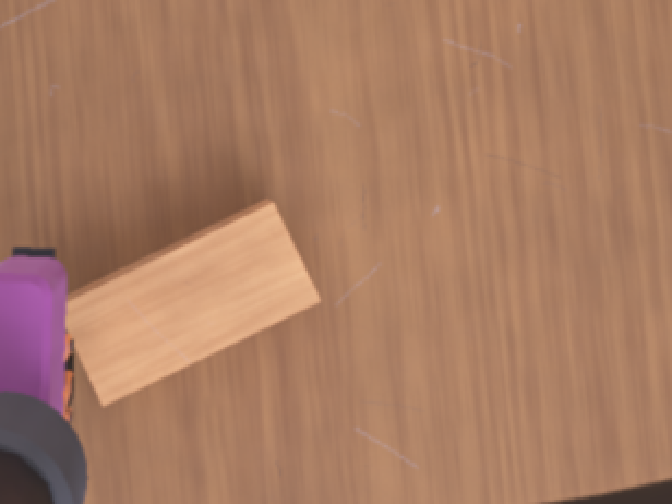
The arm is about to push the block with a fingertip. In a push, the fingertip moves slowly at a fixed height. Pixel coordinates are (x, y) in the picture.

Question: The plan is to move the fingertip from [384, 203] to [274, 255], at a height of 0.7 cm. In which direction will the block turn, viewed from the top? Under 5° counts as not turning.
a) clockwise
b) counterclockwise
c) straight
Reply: c
